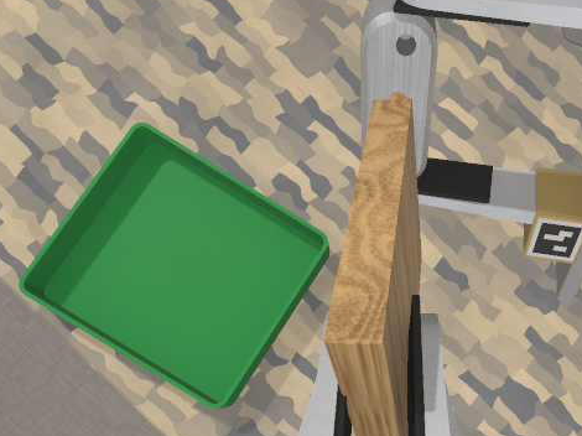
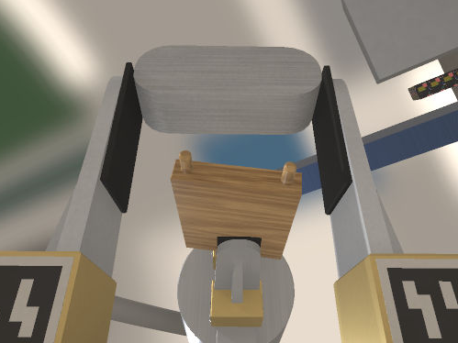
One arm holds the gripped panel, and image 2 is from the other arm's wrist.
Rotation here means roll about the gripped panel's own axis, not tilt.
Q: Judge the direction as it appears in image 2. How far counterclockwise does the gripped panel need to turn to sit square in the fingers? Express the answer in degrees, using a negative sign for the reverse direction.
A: +7
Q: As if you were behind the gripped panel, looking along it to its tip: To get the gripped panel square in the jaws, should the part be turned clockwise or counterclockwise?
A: Clockwise
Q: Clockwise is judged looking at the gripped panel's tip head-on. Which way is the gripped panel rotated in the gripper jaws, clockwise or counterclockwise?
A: Clockwise
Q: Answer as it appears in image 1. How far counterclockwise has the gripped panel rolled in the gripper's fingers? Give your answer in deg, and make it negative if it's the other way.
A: +7
